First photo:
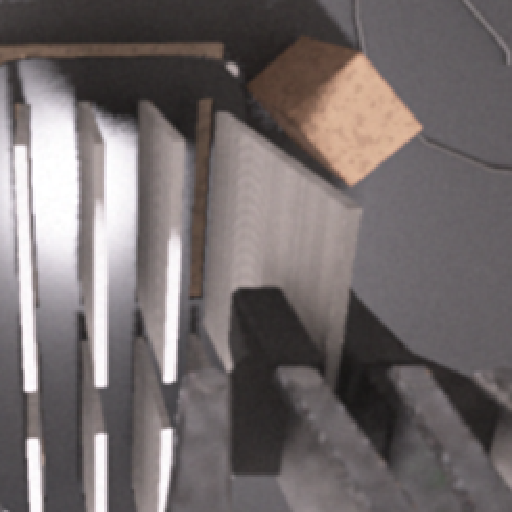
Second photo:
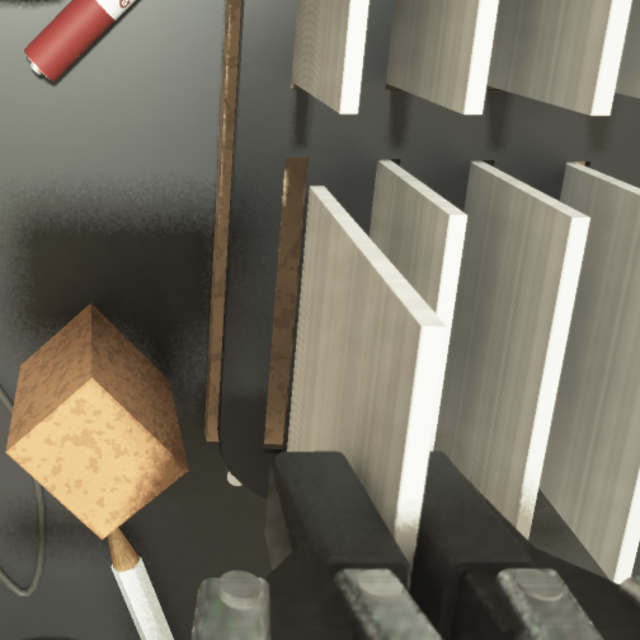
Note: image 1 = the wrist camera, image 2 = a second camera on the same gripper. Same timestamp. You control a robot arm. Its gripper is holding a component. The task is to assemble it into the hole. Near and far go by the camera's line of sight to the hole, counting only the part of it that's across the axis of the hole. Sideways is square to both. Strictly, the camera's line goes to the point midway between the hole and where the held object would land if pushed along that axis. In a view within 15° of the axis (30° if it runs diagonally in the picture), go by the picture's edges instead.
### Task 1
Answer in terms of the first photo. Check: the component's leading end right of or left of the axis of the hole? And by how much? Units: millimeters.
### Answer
left, 1.0 mm
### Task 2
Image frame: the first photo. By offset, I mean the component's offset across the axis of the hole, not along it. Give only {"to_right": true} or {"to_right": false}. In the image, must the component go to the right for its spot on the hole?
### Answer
{"to_right": true}
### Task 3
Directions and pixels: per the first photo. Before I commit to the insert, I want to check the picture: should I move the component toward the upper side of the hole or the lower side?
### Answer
Move it toward the lower side in the picture.
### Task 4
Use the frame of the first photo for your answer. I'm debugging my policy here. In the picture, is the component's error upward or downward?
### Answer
Upward
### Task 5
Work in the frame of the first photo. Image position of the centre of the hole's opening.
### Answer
[200, 204]
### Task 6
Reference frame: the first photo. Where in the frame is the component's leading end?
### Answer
[214, 224]
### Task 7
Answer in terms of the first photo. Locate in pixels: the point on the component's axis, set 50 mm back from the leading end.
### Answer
[281, 316]
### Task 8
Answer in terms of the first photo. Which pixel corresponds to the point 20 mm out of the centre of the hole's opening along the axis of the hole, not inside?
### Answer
[219, 229]
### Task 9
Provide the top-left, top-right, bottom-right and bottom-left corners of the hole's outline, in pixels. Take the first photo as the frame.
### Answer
[199, 99], [214, 99], [202, 298], [188, 299]
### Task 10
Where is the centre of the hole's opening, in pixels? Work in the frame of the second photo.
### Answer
[284, 314]
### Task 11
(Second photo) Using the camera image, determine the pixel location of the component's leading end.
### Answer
[302, 351]
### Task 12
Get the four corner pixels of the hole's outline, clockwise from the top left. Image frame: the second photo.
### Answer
[285, 157], [308, 157], [283, 454], [263, 453]
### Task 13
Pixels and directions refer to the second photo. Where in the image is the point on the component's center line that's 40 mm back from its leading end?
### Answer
[344, 452]
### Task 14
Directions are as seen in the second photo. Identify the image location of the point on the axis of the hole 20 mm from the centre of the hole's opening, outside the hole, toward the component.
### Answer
[299, 350]
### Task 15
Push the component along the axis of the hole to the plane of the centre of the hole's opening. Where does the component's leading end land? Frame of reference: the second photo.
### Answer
[288, 318]
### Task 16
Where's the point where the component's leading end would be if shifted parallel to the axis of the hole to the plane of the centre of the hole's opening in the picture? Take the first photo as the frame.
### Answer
[198, 201]
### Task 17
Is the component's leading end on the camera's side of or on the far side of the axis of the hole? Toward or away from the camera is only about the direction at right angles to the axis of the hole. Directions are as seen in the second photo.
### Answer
far side
